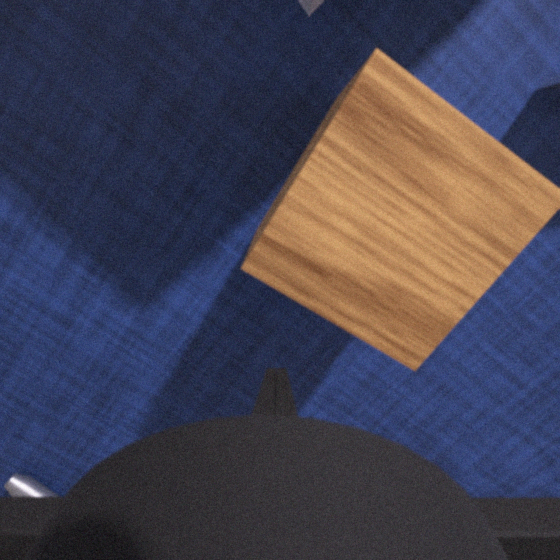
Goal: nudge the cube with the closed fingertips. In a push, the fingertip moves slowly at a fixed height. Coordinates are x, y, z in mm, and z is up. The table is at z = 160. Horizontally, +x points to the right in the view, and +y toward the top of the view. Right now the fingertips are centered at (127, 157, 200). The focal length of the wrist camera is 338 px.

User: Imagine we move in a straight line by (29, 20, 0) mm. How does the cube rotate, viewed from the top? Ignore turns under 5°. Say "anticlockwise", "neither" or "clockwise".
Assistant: anticlockwise

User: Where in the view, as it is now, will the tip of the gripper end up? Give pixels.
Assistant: (380, 311)
